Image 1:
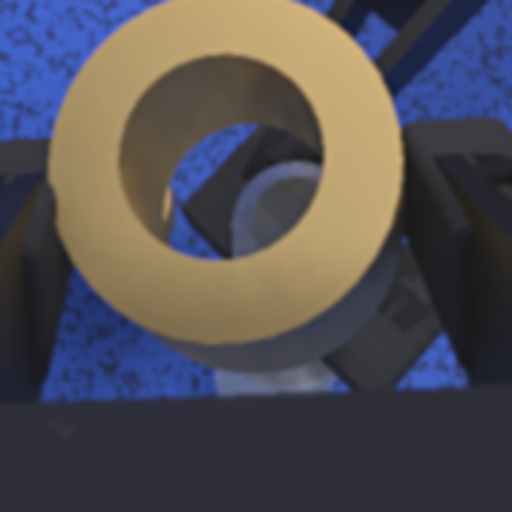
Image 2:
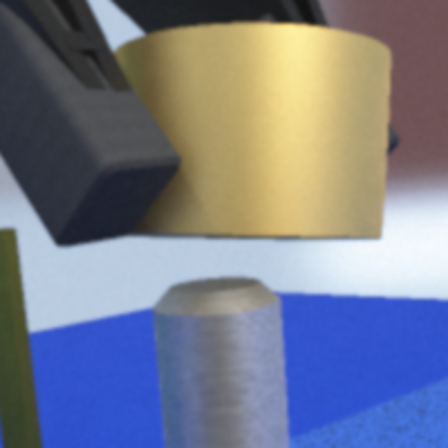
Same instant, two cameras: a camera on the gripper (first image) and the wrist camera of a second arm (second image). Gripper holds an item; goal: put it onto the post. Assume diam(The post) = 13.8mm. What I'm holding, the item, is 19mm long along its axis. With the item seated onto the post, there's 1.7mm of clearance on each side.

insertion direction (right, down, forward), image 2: [0.08, 0.97, 0.21]
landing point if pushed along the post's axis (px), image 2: (248, 276)
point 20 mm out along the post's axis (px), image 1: (312, 166)
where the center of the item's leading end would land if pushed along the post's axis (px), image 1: (250, 221)
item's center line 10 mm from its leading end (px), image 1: (235, 182)

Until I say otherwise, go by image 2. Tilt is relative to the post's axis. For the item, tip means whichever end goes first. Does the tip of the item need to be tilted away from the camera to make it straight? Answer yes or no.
yes

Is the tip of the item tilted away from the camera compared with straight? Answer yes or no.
no
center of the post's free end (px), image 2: (214, 284)
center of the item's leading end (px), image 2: (245, 239)

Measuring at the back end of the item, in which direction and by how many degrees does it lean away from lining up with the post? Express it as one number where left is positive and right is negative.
-5°

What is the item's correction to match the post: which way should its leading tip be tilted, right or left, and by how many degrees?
Right, 5 degrees

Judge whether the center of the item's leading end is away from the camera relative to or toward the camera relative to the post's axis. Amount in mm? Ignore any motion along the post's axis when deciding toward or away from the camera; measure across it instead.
away, 3.5 mm

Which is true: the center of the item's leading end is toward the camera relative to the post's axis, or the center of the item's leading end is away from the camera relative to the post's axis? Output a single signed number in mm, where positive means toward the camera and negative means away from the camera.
-3.5
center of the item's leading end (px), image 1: (250, 210)
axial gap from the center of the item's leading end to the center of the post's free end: 4.2 mm
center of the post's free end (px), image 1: (300, 224)
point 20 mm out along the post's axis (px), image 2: (200, 91)

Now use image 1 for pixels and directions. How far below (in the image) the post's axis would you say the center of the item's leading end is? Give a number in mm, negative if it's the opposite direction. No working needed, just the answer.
-0.4
